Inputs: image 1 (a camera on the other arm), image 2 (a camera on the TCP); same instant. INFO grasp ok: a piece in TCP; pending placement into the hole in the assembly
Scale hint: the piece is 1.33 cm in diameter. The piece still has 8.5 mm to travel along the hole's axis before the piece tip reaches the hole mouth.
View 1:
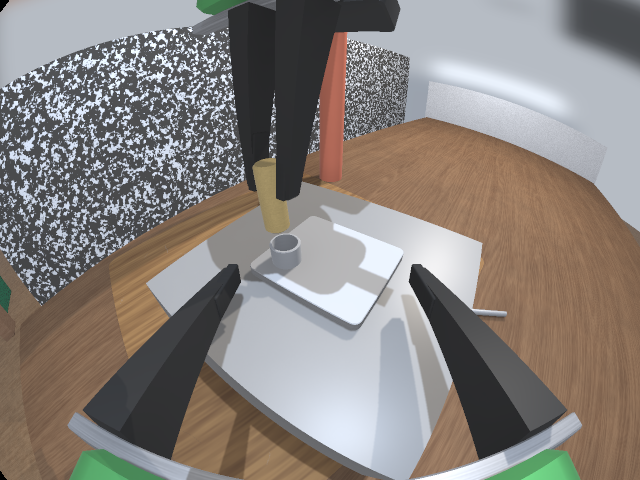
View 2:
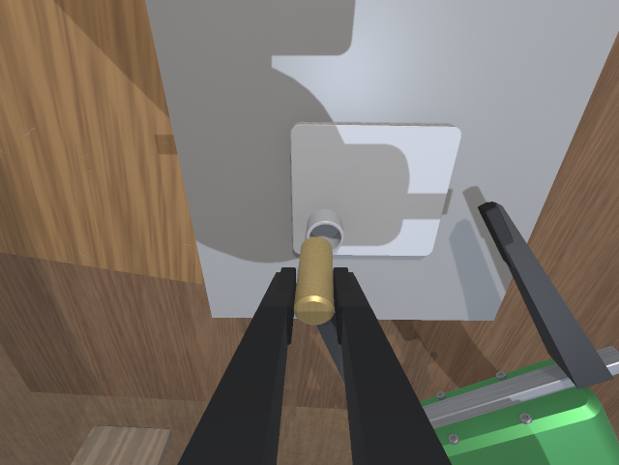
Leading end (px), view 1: (277, 227)
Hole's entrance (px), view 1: (284, 242)
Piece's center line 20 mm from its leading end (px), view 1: (271, 193)
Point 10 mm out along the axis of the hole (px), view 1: (283, 227)
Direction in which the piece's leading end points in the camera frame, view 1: [0.04, 0.77, 0.64]
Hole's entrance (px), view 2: (325, 238)
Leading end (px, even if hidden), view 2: (316, 248)
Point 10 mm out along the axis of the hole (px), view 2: (326, 250)
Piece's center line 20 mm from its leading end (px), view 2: (315, 280)
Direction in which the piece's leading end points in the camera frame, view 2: [0.03, -0.55, 0.84]
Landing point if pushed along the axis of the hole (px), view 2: (316, 238)
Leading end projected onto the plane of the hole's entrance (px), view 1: (279, 239)

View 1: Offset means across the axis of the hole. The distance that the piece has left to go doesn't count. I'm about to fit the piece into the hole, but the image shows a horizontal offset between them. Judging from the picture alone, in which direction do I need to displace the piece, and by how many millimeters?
Right, 2.8 mm.

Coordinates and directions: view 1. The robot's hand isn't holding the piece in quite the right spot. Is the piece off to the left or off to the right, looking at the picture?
It's off to the left.

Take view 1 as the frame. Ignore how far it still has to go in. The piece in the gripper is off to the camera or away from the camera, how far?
Away from the camera, 2.9 mm.

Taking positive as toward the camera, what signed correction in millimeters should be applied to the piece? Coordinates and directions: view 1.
+2.9 mm

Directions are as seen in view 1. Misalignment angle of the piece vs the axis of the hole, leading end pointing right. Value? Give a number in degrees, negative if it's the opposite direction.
3

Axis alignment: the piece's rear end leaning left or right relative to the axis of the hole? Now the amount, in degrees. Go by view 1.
3° left

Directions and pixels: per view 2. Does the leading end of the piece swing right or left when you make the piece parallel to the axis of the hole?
Left
